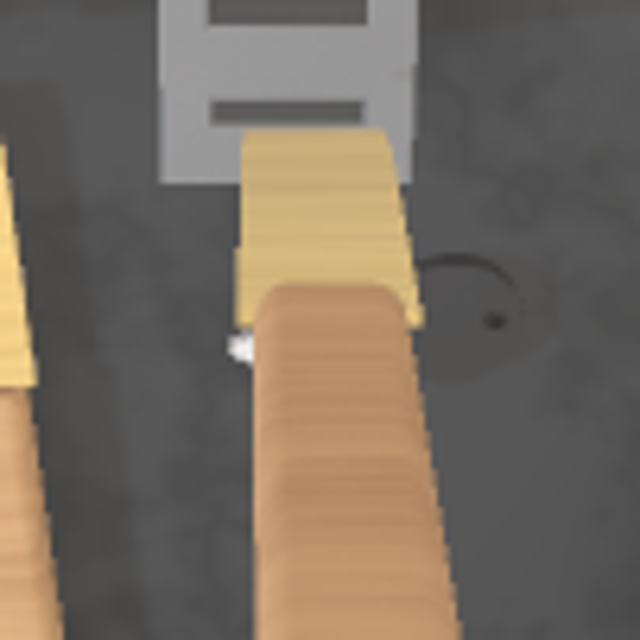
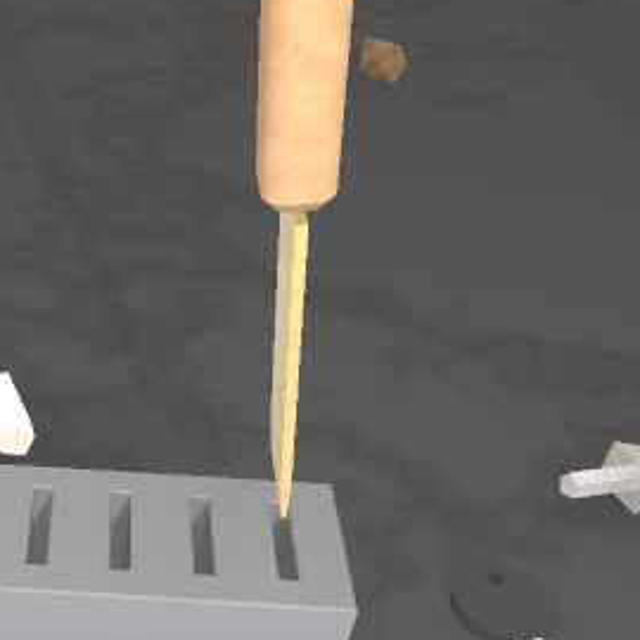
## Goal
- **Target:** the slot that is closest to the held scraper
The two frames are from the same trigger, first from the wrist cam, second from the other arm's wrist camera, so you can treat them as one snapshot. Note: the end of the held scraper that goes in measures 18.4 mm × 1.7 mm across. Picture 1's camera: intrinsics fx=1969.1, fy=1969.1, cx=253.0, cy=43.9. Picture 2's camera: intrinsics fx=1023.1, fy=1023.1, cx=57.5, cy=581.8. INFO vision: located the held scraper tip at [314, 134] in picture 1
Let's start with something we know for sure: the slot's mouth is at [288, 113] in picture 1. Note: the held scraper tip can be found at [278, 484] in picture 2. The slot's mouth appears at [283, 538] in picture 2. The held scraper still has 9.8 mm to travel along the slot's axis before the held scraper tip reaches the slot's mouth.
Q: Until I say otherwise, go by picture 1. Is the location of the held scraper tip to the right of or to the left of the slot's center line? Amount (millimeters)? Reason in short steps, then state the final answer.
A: Leading end at [314, 134], slot at [288, 113]
Gap along the axis ≈ 9.8 mm
Pushed straight in, it lands at [312, 97]
Its miss has a component of 24.4 px right
Scale that way ≈ 7.66 px/mm
Offset = 24.4 / 7.66 = 3.2 mm
=> right, 3.2 mm
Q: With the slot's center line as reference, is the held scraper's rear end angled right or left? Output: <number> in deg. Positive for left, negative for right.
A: 0
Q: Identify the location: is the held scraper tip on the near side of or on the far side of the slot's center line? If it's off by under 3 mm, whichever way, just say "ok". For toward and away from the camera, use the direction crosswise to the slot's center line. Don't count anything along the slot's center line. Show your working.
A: Picture 1: leading end at [314, 134], slot at [288, 113]
Picture 2: leading end at [278, 484], slot at [283, 538]
Let g be the gap along the axis, d the offset away from picture 1's camera, and s the offset to the right in picture 1
s ≈ 3.2 mm
In picture 1 it looks 2.7 mm out along the axis: 0.48 g + 0.88 d - 0.01 s = 2.7
In picture 2 it looks 8.9 mm out along the axis: 0.75 g + 0.21 d + 0.63 s = 8.9
Solving: g = 9.8 mm, d = -2.2 mm
=> ok
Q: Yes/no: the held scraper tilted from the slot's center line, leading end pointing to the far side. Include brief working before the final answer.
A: If it were straight, the held scraper would be seen about 29° from end-on
It's seen about 21° from end-on
Its rear end leans 29 - 21 = 8° to the near side, so its leading end points to the far side
=> yes
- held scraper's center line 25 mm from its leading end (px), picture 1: [320, 212]
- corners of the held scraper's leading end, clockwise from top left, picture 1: [244, 130], [383, 131], [383, 137], [244, 136]
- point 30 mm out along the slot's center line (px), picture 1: [292, 236]
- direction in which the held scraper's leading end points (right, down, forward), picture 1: [0.00, -0.31, 0.95]
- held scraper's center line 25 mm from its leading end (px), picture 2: [285, 362]
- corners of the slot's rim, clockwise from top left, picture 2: [268, 500], [287, 502], [299, 579], [279, 578]
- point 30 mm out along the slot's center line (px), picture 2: [320, 400]
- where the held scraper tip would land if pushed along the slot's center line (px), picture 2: [268, 526]
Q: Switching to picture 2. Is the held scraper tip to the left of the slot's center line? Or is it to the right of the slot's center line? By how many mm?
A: left, 3.1 mm
